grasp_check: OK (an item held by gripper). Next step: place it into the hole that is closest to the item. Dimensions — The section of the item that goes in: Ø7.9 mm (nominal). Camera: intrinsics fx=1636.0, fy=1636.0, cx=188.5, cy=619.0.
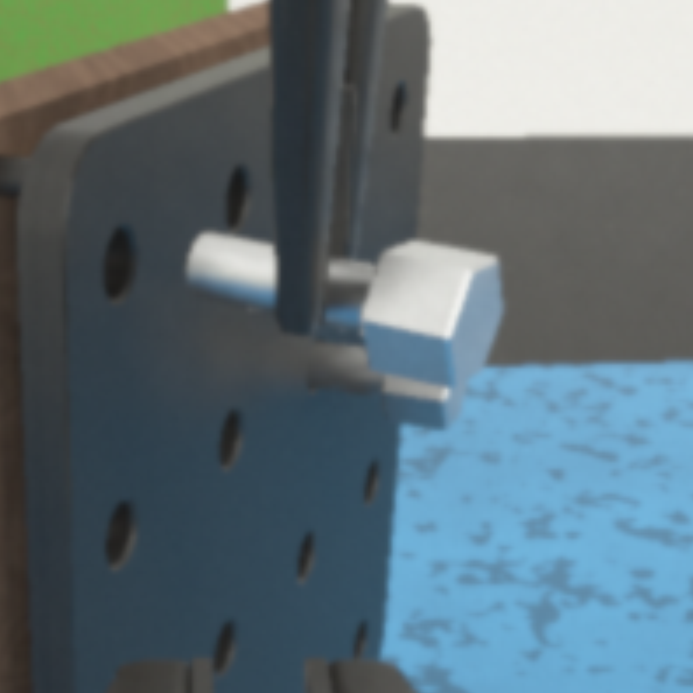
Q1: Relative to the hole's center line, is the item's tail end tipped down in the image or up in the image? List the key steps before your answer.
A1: Leading end at [198, 263]
30 mm back along its center line: [419, 311]
If it were straight, that would be at [434, 295]
The difference has a component of 18.0 px down in the image
At about 8.83 px/mm, that's 18.0 / 8.83 = 2.0 mm
Its tail end leans asin(2.0 / 30) = 4° that way, so its leading end points up in the image
Answer: Down

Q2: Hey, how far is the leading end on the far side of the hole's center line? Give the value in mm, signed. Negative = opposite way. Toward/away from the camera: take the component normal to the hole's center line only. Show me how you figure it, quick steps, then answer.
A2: Leading end at [198, 263], hole at [120, 264]
Gap along the axis ≈ 9.8 mm
Pushed straight in, it lands at [127, 254]
Its miss has a component of 5.0 px away from the camera
Scale that way ≈ 3.36 px/mm
Offset = 5.0 / 3.36 = 1.5 mm
Answer: 1.5

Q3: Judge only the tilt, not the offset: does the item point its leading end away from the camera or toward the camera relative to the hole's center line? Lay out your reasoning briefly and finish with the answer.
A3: If it were straight, the item would be seen about 68° from end-on
It's seen about 60° from end-on
Its tail end leans 68 - 60 = 8° toward the camera, so its leading end points away from the camera
Answer: Away
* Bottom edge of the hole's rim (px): [116, 300]
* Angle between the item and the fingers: 92°
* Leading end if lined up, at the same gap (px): [192, 274]
